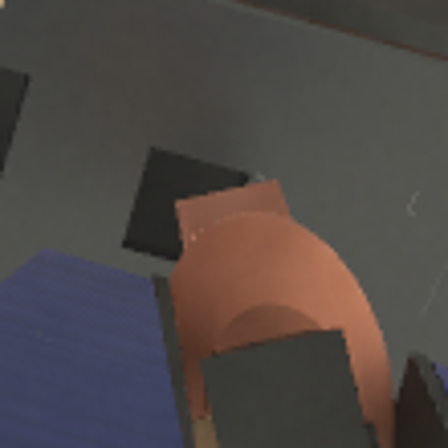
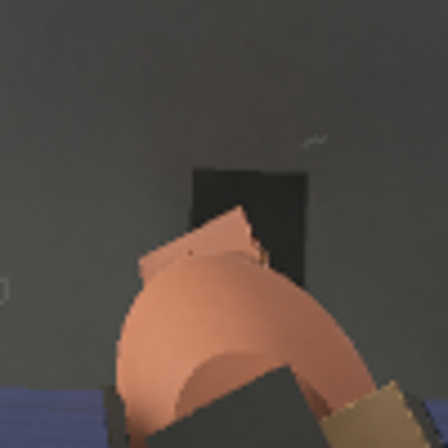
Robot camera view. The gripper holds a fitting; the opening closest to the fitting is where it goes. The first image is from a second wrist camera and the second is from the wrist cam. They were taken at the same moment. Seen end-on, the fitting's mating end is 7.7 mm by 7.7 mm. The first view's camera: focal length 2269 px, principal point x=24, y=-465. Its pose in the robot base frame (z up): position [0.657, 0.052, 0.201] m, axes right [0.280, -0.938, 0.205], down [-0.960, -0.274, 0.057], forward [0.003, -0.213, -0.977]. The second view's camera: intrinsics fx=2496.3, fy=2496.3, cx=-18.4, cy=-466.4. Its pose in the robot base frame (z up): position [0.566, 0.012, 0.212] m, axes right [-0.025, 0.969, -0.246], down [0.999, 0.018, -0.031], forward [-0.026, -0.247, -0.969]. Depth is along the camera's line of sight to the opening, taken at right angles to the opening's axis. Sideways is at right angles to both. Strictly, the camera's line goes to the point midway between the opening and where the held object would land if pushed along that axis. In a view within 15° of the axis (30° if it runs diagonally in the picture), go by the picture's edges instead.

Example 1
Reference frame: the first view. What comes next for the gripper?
Swing the fitting's rear end 3.3° to the right and 3.5° further from the camera, pivoting on its tip. Turn it 28.9° clockwise, as seen from its rear end. Shift the fitting 3 mm to the left. Then slide it straight in.

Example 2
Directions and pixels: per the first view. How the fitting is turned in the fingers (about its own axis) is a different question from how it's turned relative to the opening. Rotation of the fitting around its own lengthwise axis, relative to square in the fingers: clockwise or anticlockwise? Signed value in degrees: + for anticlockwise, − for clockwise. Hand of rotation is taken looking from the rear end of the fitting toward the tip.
28.9

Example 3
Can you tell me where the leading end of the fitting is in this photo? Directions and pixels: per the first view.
x=237, y=239

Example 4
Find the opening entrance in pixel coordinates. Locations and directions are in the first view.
x=185, y=210

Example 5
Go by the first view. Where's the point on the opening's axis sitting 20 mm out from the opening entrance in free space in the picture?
x=224, y=300

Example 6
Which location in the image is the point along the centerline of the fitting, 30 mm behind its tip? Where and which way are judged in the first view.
x=275, y=384

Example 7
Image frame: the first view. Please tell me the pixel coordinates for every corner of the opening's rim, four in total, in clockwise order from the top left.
x=150, y=146, x=250, y=174, x=221, y=274, x=121, y=247

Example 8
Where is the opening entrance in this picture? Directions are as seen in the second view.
x=249, y=229

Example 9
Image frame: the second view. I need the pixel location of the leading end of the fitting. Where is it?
x=216, y=282

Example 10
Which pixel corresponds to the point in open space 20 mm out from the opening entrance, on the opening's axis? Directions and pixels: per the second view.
x=251, y=307

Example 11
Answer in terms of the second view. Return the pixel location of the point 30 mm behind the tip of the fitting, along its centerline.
x=258, y=435

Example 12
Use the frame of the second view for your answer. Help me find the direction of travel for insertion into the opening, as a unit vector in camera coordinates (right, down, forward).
[0.10, 0.03, 0.99]

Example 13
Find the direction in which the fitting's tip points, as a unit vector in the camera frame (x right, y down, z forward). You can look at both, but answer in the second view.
[0.02, 0.02, 1.00]

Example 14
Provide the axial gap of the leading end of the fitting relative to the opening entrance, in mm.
9 mm

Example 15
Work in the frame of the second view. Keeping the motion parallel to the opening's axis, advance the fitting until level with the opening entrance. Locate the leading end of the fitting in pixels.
x=216, y=247

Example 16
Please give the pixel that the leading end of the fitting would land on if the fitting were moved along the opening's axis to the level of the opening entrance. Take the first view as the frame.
x=218, y=201

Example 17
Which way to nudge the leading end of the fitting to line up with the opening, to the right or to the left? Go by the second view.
Right

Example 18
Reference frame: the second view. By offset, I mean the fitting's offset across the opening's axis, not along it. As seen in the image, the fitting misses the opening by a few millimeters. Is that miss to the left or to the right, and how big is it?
To the left, 2 mm
